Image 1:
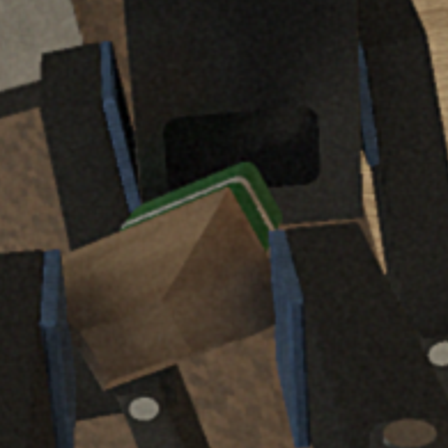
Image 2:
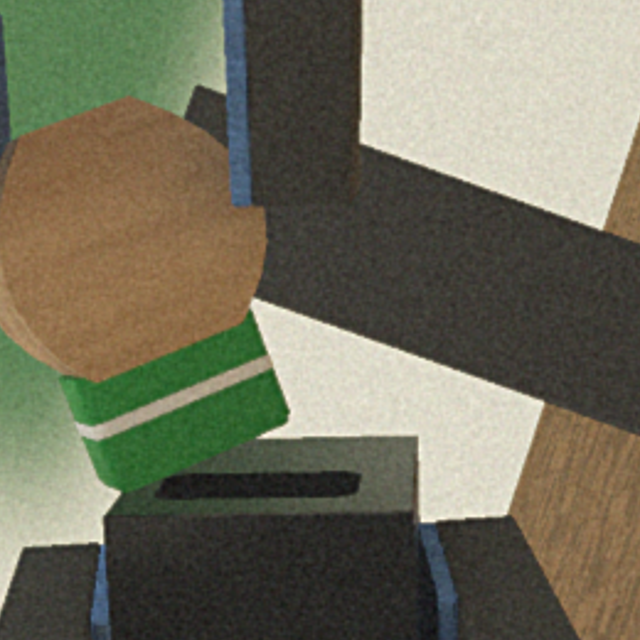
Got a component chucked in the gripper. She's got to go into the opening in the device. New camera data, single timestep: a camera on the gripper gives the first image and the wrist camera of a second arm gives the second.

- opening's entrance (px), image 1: x=242, y=151
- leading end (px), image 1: x=208, y=212
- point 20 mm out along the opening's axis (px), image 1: x=256, y=210
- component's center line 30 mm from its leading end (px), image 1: x=147, y=319
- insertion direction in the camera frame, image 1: [-0.02, -0.38, 0.92]
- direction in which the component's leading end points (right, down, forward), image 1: [0.28, -0.40, 0.87]
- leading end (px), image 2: x=196, y=454
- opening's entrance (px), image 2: x=258, y=485
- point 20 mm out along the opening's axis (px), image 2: x=250, y=295
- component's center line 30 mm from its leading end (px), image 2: x=87, y=171
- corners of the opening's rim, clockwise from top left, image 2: x=168, y=474, x=362, y=470, x=357, y=496, x=150, y=500
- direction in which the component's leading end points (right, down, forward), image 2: [0.35, 0.92, 0.19]
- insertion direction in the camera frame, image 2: [0.05, 0.97, 0.22]
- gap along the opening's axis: 4.9 mm
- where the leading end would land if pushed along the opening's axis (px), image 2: x=199, y=501
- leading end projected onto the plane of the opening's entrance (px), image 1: x=206, y=198
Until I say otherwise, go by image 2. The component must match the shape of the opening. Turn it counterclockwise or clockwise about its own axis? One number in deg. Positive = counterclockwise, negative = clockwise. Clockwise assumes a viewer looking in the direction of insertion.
-25
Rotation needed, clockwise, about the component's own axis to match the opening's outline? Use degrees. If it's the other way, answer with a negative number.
25
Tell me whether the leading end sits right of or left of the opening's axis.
left
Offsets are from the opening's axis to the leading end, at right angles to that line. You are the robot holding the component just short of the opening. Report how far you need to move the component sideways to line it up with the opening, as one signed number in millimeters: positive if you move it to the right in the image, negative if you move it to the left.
+6.2 mm
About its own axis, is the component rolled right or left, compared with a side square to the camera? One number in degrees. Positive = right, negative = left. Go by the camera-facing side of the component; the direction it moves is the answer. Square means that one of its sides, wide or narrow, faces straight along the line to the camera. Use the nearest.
13
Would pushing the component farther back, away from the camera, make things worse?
No
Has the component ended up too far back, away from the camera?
No
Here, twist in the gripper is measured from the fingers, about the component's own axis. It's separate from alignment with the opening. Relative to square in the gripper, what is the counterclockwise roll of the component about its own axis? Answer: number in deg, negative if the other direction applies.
25
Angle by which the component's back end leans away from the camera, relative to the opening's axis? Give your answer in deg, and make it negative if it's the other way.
2
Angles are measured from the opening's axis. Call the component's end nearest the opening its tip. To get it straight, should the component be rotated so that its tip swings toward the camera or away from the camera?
Away from the camera
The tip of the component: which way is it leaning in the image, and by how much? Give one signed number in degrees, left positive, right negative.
-18°
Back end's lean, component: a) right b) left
b
